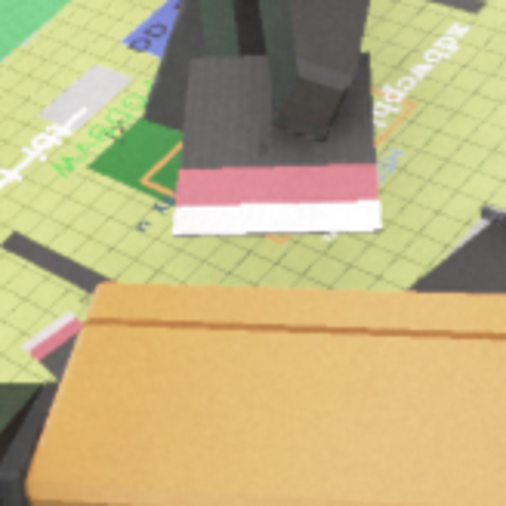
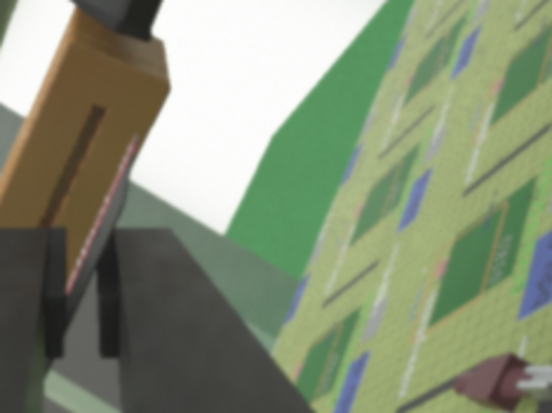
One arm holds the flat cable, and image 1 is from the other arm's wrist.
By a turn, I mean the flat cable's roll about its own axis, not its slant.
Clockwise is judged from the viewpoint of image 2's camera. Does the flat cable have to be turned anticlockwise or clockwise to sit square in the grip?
Anticlockwise
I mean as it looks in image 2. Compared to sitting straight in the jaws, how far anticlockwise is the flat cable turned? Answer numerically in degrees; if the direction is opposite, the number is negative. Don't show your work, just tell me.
-23
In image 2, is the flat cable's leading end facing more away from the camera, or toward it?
Away
